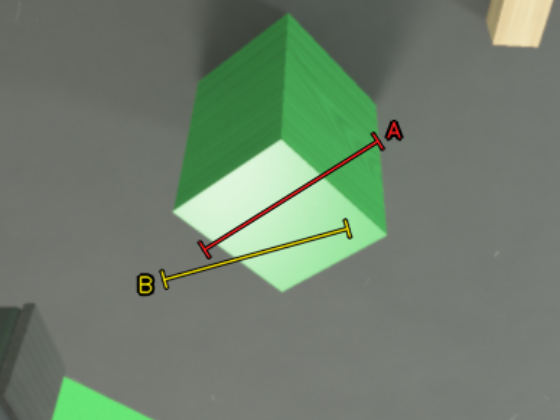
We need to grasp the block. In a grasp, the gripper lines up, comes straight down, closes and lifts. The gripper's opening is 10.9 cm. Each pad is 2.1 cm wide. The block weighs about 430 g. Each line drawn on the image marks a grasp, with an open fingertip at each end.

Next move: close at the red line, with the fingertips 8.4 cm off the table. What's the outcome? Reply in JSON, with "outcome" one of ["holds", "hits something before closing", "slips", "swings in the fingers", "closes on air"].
{"outcome": "holds"}
